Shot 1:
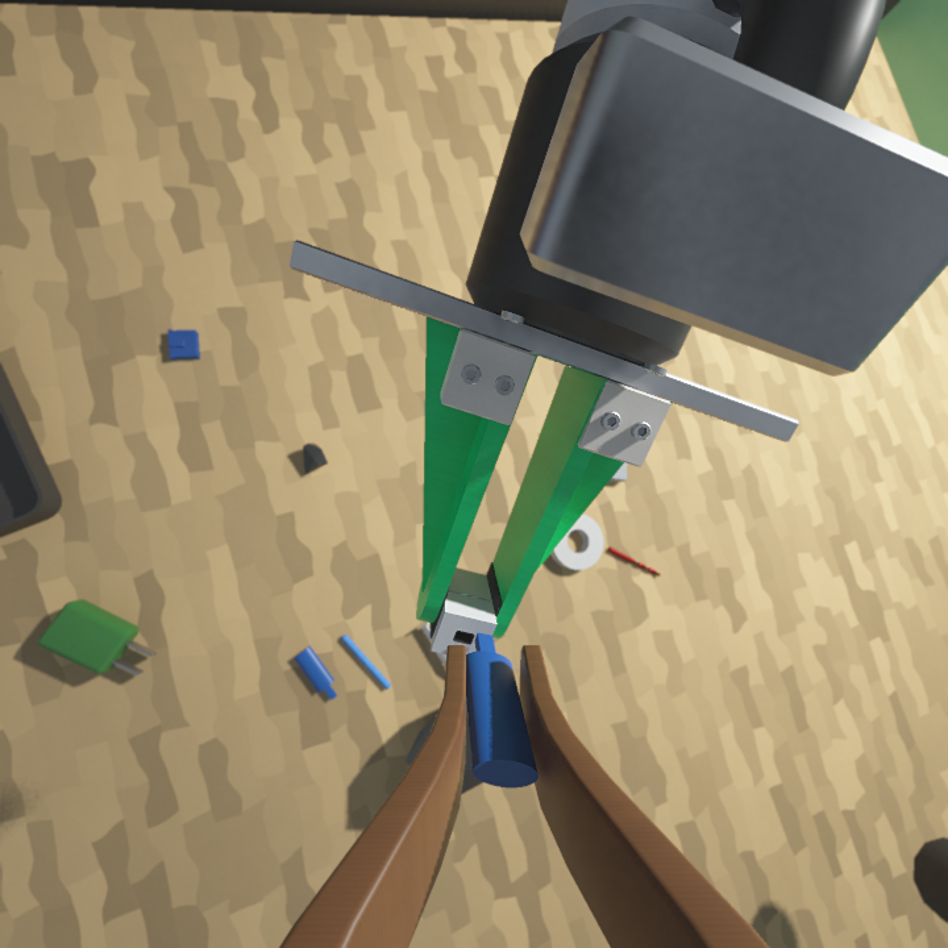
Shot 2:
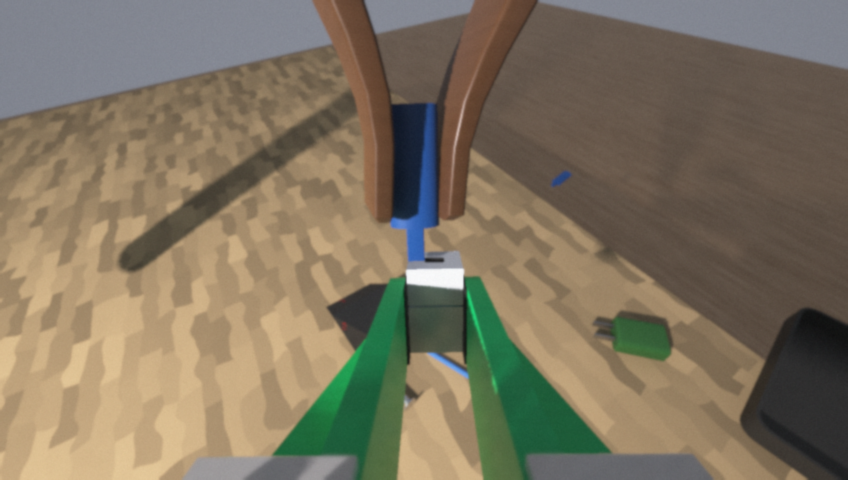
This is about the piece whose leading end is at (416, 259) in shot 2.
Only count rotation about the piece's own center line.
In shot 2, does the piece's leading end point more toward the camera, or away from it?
Away
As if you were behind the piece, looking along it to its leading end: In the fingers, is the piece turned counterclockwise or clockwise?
Clockwise
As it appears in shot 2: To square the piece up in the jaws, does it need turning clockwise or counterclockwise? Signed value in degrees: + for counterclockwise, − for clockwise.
16
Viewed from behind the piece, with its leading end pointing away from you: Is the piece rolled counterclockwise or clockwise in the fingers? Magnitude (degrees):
Clockwise, 16°
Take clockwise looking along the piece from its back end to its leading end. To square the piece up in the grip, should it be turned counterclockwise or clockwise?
Counterclockwise
